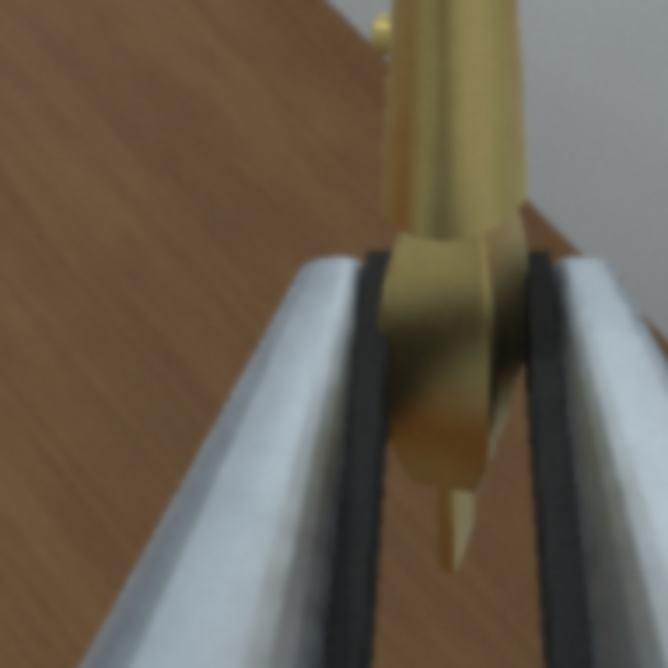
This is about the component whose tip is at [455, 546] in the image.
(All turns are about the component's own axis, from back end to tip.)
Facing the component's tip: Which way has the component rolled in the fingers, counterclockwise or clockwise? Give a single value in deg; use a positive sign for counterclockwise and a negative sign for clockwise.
14.6
